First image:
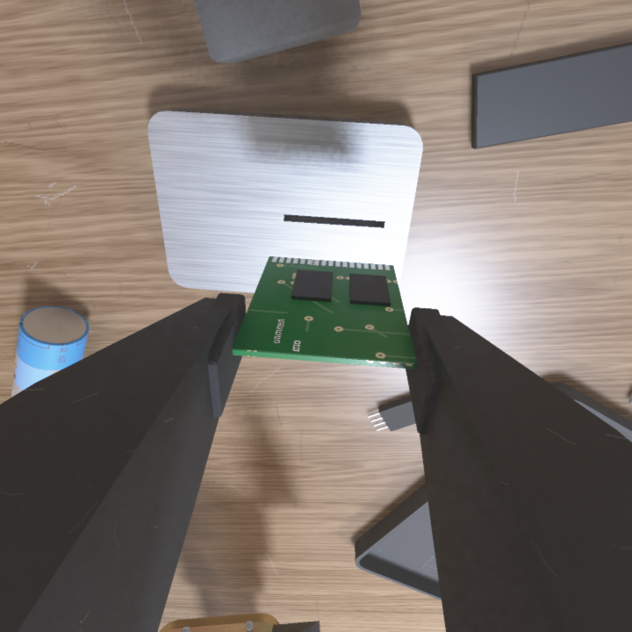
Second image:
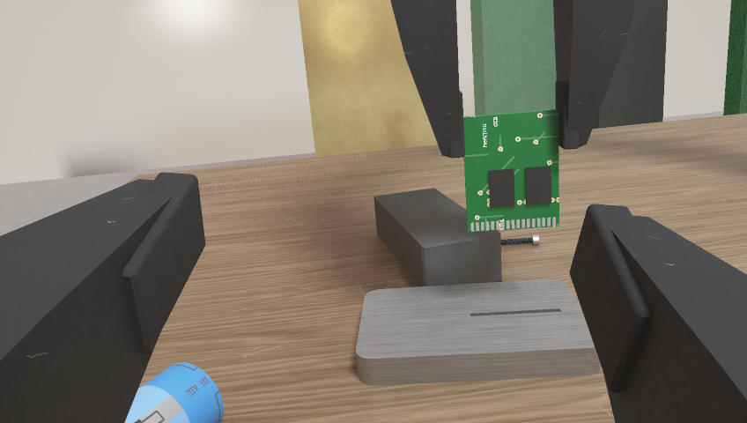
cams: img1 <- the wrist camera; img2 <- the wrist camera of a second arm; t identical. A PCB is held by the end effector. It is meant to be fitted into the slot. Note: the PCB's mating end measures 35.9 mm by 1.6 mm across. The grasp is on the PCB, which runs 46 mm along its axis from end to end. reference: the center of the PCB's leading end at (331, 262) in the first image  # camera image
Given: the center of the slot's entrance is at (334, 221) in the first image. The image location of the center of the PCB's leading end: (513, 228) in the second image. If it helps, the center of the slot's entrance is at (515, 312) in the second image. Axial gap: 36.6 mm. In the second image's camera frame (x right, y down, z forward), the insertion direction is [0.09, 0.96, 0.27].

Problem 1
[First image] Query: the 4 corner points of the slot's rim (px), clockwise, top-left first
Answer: (283, 214), (385, 221), (384, 228), (283, 221)

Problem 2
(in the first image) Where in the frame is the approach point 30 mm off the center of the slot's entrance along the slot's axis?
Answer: (331, 253)

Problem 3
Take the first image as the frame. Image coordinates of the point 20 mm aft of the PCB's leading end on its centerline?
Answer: (328, 295)

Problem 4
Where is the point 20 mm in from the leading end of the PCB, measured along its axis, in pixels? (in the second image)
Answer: (511, 180)

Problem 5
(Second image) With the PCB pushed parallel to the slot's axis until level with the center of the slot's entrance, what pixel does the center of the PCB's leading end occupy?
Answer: (515, 312)

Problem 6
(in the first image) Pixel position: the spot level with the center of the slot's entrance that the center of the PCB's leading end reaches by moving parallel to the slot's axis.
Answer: (334, 221)

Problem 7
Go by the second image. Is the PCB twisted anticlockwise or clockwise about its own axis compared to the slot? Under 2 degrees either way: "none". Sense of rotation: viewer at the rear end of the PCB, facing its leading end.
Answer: none

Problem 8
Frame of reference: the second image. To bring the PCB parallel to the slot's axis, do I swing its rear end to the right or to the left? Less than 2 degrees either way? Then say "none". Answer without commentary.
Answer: none

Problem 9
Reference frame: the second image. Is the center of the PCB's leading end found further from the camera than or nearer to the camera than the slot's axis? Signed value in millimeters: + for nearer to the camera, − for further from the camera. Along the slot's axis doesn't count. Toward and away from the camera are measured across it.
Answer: 0

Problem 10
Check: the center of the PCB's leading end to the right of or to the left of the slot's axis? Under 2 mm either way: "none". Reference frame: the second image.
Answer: none
